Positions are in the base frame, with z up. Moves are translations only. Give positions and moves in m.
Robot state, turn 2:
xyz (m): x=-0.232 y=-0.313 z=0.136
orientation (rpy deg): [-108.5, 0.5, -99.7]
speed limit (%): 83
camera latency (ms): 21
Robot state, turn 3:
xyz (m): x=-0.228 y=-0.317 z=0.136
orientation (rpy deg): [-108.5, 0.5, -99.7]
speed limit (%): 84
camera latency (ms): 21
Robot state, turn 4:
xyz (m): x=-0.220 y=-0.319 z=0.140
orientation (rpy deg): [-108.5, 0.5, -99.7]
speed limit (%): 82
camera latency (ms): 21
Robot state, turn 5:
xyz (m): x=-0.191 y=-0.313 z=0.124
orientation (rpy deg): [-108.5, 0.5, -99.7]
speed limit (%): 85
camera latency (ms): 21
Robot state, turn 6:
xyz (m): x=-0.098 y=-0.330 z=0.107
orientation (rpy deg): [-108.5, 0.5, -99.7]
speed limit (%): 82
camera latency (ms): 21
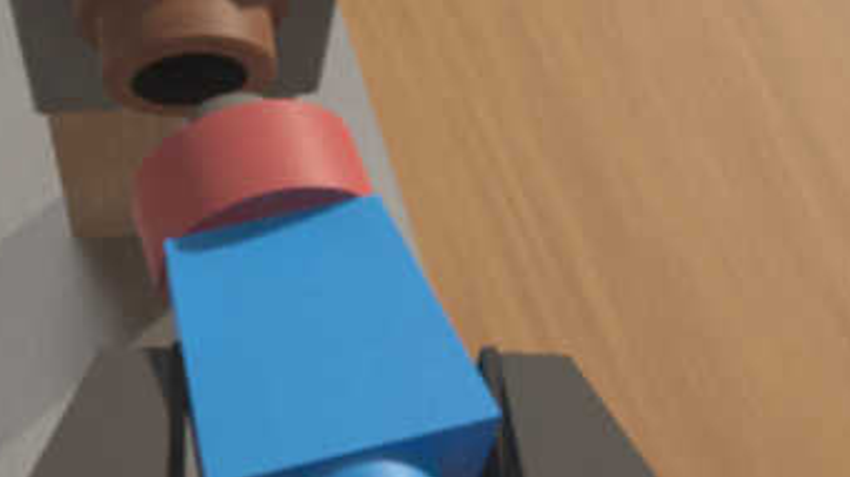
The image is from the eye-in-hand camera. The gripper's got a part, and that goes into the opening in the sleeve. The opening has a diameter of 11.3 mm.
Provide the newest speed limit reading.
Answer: 82%
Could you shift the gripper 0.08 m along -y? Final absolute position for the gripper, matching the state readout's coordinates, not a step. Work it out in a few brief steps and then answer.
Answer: Now at x=-0.098 y=-0.330 z=0.107
Move by x=0.000 y=-0.080 z=0.000
x: -0.098 + 0.000 = -0.098
y: -0.330 - 0.080 = -0.410
z: 0.107 + 0.000 = 0.107
So: x=-0.098 y=-0.410 z=0.107
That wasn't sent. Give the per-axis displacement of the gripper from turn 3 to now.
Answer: x=0.130 y=-0.013 z=-0.029
